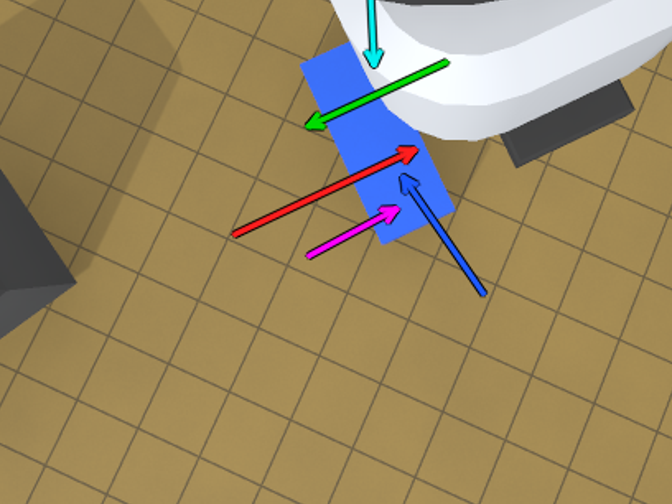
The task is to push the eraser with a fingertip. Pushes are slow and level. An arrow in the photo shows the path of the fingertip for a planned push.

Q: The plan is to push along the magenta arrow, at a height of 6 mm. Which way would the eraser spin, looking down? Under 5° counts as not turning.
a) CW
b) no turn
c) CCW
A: c
